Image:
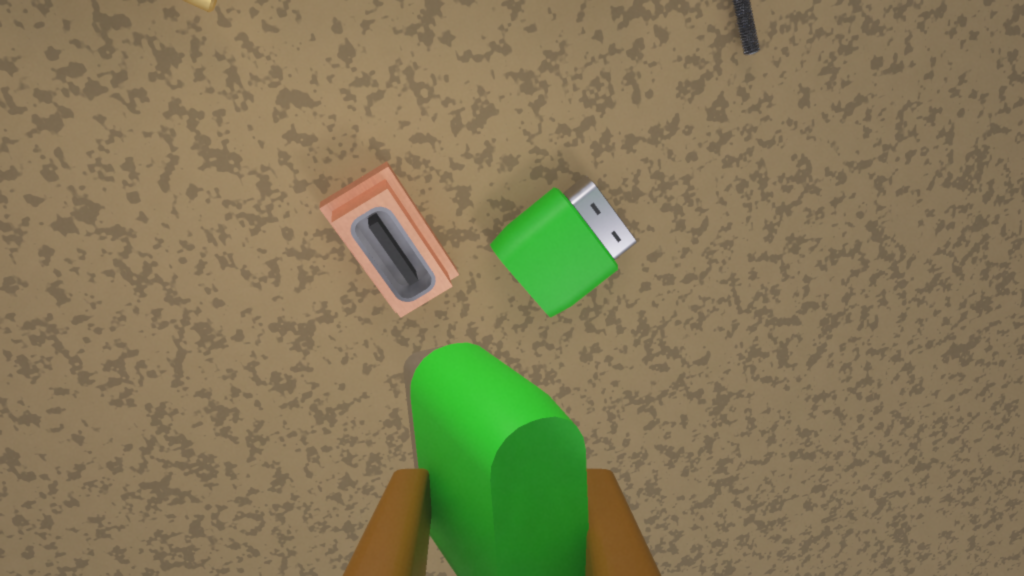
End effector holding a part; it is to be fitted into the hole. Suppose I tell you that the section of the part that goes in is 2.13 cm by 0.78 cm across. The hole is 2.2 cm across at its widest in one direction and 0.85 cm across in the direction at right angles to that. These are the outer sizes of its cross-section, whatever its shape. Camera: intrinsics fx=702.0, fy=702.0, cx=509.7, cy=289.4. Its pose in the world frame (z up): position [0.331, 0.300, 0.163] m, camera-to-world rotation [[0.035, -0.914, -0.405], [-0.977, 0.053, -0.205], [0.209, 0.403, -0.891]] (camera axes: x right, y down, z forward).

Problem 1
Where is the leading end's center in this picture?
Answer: (437, 423)
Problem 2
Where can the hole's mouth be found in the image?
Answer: (394, 255)
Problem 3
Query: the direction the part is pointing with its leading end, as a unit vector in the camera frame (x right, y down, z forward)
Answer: [-0.45, -0.22, 0.87]
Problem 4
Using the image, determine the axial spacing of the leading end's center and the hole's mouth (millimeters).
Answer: 71
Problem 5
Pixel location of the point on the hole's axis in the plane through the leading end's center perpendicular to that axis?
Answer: (426, 445)
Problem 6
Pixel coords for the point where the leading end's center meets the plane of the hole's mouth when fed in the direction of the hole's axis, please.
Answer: (400, 241)
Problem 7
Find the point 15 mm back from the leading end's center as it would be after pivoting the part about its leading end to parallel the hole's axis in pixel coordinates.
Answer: (452, 498)
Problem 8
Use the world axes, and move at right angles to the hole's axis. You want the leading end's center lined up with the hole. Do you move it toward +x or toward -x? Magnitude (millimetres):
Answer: 3 mm -x
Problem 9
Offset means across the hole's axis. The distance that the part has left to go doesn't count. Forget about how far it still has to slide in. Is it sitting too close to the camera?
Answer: Yes
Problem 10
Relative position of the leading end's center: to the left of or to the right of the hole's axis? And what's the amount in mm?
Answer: 2 mm right
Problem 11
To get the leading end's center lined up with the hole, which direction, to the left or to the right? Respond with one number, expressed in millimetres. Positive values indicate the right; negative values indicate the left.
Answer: -2
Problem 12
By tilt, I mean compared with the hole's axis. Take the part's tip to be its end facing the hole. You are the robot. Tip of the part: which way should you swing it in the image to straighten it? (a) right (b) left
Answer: a
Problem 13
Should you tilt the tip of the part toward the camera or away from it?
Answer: toward
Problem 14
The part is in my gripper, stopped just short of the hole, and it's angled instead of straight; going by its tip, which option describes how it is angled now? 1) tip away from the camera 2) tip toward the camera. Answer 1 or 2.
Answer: 1
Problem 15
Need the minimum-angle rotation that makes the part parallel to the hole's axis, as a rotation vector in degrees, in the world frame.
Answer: [-15, -10, 0]
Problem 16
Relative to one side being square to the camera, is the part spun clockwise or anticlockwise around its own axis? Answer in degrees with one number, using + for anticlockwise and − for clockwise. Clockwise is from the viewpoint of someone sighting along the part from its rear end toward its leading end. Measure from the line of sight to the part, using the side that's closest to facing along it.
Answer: -33
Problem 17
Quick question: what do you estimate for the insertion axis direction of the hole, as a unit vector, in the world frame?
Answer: [0.00, 0.00, -1.00]
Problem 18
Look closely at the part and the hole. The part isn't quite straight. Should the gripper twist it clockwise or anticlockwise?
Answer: anticlockwise
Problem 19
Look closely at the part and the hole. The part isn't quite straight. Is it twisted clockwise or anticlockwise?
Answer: clockwise
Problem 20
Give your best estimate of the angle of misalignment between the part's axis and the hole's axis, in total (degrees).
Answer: 17
